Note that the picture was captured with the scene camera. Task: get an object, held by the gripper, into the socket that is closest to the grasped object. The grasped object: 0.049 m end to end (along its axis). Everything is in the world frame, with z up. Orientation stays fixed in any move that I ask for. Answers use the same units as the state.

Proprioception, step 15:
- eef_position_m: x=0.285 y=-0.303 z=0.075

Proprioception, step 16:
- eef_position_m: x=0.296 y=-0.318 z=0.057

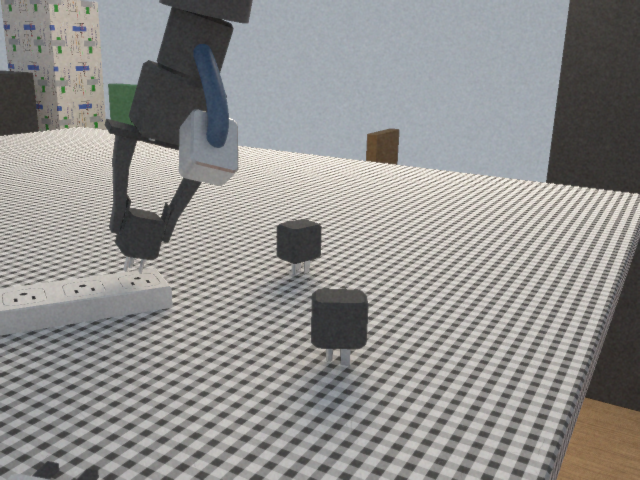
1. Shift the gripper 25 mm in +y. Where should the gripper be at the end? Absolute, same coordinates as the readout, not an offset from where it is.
x=0.296 y=-0.293 z=0.057
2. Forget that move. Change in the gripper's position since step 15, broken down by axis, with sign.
x=0.011 y=-0.015 z=-0.018
